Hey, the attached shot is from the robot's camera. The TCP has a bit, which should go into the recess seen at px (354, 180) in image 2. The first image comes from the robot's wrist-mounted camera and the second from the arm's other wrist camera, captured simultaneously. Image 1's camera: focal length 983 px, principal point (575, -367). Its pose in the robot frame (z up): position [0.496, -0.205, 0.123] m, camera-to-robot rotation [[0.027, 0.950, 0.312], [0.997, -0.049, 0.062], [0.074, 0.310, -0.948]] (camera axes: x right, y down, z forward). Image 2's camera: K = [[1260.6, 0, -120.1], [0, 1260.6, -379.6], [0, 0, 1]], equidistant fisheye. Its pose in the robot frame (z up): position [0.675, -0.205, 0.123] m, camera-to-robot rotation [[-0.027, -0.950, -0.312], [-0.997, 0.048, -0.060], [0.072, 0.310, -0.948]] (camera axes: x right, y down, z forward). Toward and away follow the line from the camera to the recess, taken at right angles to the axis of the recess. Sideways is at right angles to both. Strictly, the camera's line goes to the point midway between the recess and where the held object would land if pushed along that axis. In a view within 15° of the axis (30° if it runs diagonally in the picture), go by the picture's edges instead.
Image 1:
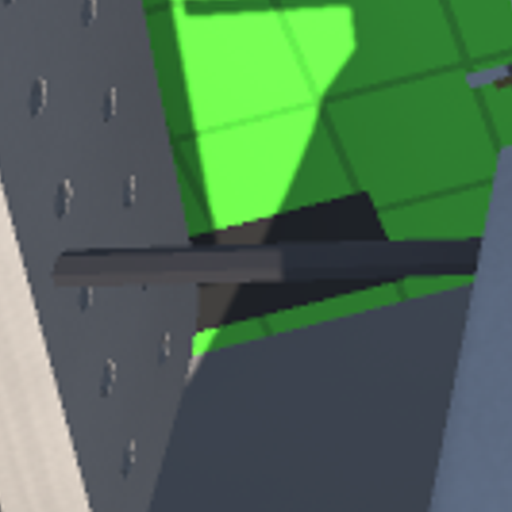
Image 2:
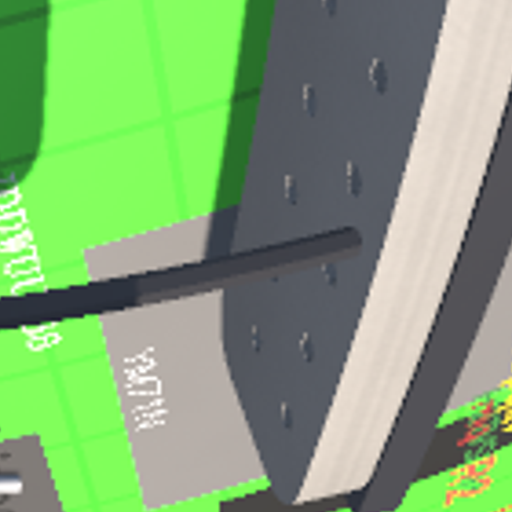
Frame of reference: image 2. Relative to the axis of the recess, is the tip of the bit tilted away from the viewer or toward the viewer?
Away

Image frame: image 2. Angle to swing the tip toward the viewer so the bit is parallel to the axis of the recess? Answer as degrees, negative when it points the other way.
2.4
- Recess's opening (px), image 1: (62, 198)
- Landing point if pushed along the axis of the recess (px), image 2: (384, 234)
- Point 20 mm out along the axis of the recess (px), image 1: (252, 183)
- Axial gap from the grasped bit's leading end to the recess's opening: 3.0 mm

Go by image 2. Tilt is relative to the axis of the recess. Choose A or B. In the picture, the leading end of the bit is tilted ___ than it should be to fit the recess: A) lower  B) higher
B

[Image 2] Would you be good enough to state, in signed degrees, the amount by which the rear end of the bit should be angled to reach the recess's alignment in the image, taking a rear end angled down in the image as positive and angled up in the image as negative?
-3.0°
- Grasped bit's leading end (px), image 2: (356, 240)
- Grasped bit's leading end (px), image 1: (59, 268)
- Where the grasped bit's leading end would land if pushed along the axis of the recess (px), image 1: (27, 271)

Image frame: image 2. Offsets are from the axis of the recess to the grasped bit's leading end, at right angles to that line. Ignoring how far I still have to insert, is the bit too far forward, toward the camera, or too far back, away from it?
It's too far forward.

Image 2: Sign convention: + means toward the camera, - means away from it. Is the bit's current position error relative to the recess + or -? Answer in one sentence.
The error is +.
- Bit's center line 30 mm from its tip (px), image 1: (360, 259)
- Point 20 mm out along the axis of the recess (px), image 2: (165, 211)

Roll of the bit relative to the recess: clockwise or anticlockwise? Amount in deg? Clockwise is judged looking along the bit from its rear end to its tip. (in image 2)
Can't tell exactly from this view: somewhere between 7.0° clockwise and 21.0° anticlockwise. I'd look again from closer, or from another side.
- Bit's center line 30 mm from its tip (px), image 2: (53, 305)
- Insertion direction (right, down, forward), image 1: [-1.00, 0.05, -0.06]

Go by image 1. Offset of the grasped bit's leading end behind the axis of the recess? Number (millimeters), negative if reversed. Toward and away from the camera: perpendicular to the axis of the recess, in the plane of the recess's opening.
-5.5

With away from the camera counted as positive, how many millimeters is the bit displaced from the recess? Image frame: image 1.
-5.5 mm
